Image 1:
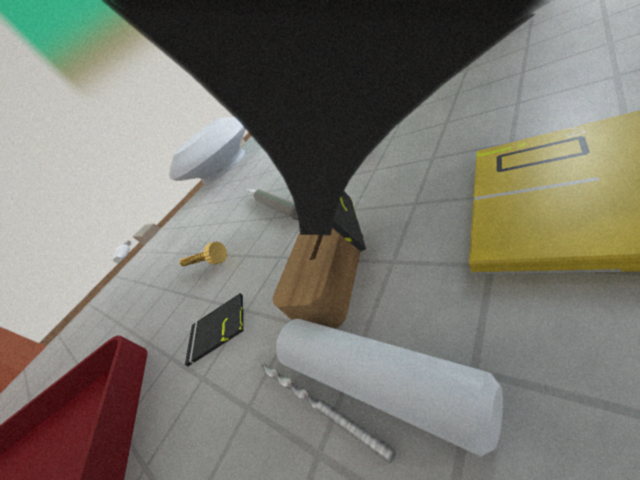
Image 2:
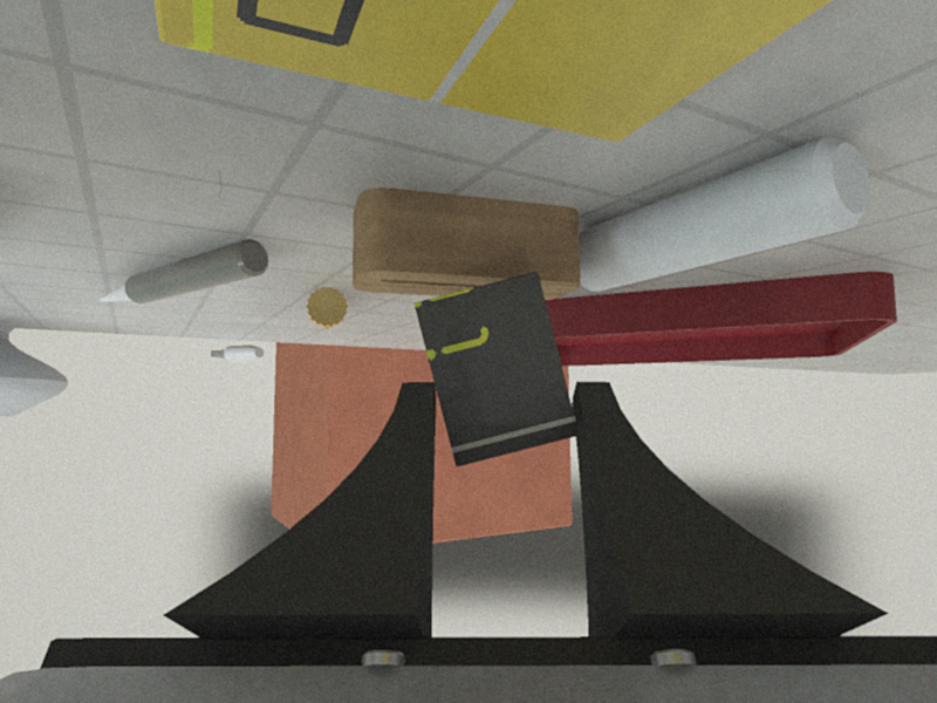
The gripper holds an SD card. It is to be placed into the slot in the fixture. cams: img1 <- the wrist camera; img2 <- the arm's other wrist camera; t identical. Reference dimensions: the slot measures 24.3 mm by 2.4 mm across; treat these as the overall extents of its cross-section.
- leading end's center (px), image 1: (356, 223)
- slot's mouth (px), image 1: (320, 236)
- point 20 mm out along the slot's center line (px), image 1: (292, 199)
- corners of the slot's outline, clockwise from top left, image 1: (325, 216), (329, 215), (314, 258), (309, 259)
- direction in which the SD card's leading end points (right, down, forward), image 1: [0.59, 0.42, 0.69]
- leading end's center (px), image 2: (475, 287)
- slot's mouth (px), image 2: (437, 284)
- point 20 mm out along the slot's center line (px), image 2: (437, 375)
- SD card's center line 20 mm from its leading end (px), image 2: (501, 389)
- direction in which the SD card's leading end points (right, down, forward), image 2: [-0.25, -0.97, -0.02]
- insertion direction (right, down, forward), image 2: [0.00, -0.99, 0.10]
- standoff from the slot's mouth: 4 mm
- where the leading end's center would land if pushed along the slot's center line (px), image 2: (475, 264)
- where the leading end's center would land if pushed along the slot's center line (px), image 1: (361, 232)
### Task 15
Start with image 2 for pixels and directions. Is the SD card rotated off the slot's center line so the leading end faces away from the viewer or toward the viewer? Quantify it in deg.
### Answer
7 degrees toward
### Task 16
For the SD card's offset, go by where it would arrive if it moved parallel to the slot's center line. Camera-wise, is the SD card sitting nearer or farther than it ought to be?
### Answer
nearer
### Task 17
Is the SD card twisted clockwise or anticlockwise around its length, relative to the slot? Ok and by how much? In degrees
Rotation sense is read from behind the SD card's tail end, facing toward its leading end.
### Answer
17 degrees anticlockwise
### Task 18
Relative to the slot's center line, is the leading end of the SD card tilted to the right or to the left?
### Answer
left
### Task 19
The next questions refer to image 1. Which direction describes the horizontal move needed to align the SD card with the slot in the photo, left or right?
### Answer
Left
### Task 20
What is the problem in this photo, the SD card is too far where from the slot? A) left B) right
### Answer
B
